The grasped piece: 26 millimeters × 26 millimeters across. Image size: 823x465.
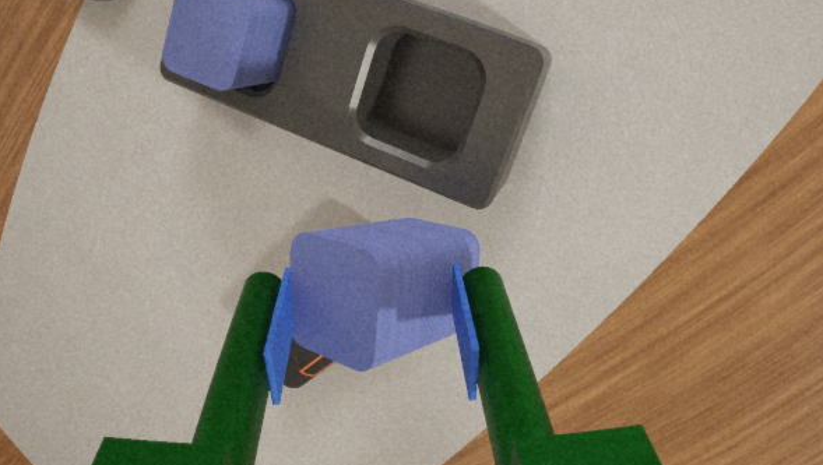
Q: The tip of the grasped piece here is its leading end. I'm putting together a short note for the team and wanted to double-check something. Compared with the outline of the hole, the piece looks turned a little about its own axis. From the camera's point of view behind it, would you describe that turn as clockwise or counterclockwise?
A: Counterclockwise
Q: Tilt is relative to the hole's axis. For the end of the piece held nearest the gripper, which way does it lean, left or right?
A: left
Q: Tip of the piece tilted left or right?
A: Right
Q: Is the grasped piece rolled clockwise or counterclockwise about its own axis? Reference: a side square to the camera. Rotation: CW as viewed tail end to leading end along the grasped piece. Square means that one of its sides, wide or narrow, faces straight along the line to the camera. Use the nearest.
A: Clockwise
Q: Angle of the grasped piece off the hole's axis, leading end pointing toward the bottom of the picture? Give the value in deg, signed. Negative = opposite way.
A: 8
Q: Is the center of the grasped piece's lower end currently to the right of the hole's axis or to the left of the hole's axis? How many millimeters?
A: Right, 9.1 mm
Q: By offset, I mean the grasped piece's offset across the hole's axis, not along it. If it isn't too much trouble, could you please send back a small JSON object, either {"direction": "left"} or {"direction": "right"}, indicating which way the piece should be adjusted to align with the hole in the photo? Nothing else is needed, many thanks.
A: {"direction": "left"}
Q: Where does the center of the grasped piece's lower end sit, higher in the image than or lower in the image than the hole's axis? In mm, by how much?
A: Lower, 42.7 mm
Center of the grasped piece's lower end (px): (433,273)
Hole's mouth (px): (414,97)
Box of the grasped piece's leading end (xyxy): [390, 214, 482, 335]
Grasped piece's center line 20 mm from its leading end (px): (381,287)
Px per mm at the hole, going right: 3.6
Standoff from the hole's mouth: 14.2 mm
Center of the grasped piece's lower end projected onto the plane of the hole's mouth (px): (447,254)
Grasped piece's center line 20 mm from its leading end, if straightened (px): (409,305)
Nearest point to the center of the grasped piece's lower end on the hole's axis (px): (396,103)
